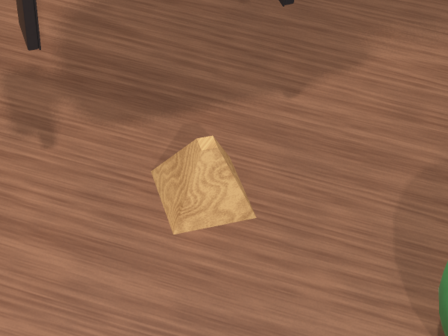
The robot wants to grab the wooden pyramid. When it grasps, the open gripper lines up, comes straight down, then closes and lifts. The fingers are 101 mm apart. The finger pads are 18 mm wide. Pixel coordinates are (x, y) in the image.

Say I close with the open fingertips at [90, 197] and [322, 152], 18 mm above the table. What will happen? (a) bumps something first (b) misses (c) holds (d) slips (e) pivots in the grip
c
